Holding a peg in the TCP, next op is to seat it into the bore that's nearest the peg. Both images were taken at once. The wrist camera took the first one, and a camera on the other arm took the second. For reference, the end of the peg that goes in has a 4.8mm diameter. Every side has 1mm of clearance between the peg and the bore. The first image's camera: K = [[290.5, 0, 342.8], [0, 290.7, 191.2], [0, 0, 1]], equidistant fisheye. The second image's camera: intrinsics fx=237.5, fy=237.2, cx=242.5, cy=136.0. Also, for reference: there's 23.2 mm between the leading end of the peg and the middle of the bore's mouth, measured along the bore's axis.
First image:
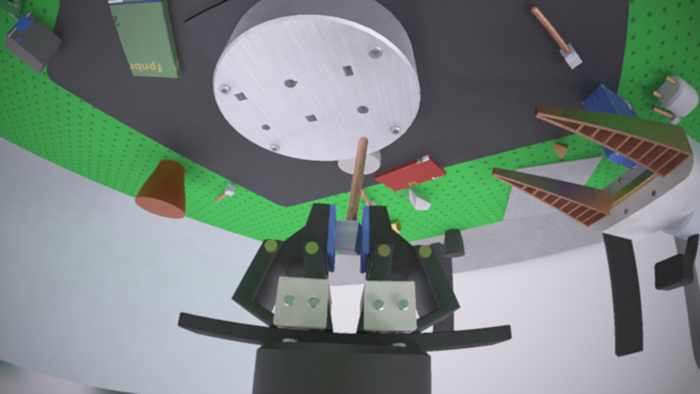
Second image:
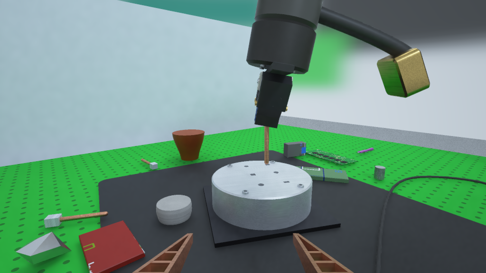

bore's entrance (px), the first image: (362, 109)
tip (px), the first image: (364, 137)
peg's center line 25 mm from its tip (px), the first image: (357, 182)
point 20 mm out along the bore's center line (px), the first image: (362, 138)
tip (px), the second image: (266, 164)
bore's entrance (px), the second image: (261, 184)
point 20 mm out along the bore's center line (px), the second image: (261, 166)
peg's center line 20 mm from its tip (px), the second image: (266, 145)
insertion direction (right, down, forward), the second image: [0.00, 0.98, 0.21]
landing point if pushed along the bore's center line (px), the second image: (266, 184)
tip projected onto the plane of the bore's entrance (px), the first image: (364, 103)
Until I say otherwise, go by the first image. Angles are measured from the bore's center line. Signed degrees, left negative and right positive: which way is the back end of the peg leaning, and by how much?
-7°
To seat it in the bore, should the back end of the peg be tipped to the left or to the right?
right
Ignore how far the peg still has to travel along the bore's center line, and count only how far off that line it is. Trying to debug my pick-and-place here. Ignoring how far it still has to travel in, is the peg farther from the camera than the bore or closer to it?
Closer
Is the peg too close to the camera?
Yes.
